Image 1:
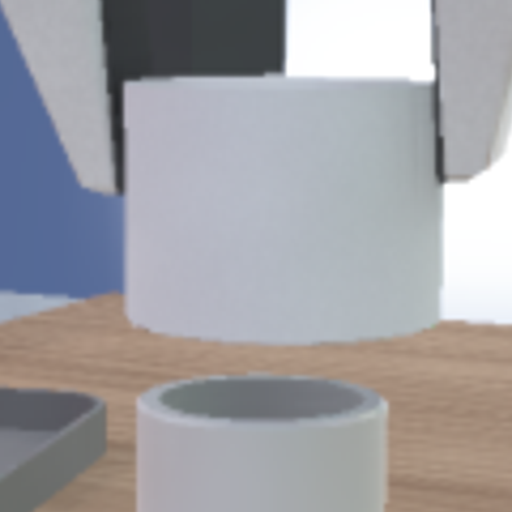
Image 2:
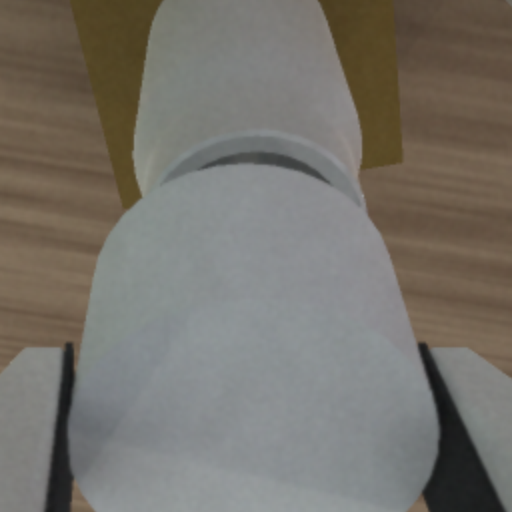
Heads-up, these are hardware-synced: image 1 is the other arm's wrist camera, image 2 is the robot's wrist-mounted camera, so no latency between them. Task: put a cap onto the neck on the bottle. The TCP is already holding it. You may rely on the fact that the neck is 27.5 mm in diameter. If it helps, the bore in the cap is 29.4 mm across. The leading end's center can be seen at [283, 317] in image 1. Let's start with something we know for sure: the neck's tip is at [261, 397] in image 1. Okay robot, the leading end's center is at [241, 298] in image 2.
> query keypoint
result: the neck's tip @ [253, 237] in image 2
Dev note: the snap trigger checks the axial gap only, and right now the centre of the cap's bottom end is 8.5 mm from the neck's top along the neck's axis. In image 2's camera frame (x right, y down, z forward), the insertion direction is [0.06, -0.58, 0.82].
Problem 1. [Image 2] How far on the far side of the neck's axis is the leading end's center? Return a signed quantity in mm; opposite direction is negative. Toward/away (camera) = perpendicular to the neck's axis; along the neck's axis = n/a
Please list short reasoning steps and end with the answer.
Image 2: leading end at [241, 298], neck at [253, 237]
Image 1: leading end at [283, 317], neck at [261, 397]
Let g be the gap along the axis, d the offset away from image 2's camera, and s the offset to the right in image 2
s ≈ -1.9 mm
In image 2 it looks 6.8 mm out along the axis: 0.51 g + 0.86 d + 0.01 s = 6.8
In image 1 it looks 8.8 mm out along the axis: 0.98 g + 0.2 d + 0.04 s = 8.8
Solving: g = 8.5 mm, d = 2.9 mm
=> 2.9
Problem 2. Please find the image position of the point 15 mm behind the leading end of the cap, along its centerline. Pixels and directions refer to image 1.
[284, 179]
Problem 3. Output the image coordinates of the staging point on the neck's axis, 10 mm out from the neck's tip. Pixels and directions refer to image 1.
[261, 307]
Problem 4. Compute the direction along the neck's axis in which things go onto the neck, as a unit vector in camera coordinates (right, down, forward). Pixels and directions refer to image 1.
[0.00, 0.97, 0.25]
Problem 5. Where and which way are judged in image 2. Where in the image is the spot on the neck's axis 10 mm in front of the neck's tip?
[256, 283]
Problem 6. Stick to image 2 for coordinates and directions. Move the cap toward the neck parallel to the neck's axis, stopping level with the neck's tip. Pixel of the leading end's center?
[238, 259]
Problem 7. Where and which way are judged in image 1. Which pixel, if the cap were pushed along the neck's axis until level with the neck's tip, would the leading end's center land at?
[282, 393]
